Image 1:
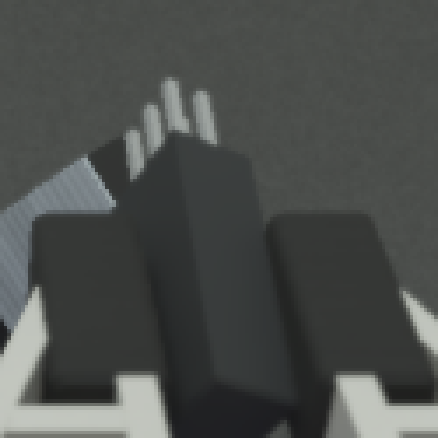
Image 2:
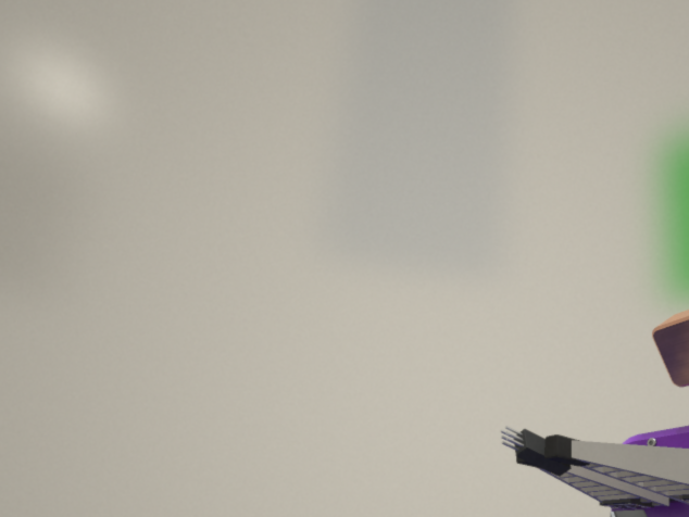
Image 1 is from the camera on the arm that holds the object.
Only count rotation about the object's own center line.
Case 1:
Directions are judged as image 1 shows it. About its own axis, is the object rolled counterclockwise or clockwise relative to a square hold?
Clockwise

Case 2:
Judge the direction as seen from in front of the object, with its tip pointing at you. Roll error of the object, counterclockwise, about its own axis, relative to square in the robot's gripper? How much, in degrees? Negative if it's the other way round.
25

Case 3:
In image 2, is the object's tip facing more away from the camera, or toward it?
Toward
